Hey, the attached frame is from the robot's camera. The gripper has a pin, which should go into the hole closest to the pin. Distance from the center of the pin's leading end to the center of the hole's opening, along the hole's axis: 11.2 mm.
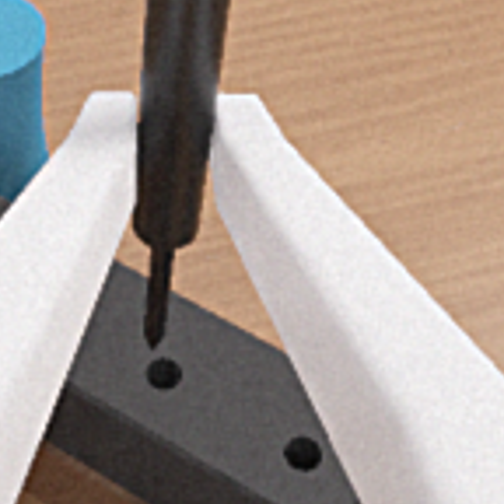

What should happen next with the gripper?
Tilt the pin's upper end 2° left, pivoting on its bottom. Move the pin 0.0020 m right and 0.0019 m away from the camera. Then slide it straight in.
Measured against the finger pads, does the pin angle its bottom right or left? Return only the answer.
left
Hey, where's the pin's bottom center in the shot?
[152, 349]
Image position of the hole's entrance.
[163, 373]
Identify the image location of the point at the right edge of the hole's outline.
[182, 374]
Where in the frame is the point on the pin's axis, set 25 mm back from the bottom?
[161, 265]
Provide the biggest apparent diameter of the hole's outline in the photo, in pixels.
37 px
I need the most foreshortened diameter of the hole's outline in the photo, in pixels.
32 px
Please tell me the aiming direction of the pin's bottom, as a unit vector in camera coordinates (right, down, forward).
[-0.05, 0.64, 0.77]
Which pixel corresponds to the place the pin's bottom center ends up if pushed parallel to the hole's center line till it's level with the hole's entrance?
[151, 383]
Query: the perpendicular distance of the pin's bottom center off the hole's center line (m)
0.0028 m
